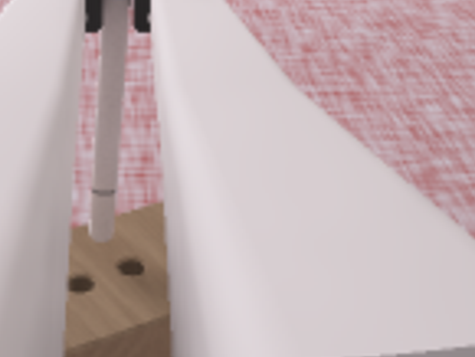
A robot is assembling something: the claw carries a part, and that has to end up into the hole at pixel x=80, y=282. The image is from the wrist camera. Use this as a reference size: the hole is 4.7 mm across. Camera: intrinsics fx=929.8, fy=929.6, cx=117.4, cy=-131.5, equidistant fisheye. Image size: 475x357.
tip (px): (100, 240)
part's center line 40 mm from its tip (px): (114, 32)
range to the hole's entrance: 16.2 cm
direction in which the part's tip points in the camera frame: [-0.06, 0.98, 0.21]
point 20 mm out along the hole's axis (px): (78, 185)
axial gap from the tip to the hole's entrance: 3.3 mm
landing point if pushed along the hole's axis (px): (100, 255)
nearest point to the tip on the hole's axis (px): (79, 267)
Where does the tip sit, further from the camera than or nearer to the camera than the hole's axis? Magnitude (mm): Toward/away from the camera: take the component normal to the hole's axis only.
further, 8.0 mm
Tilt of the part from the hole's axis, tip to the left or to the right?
left
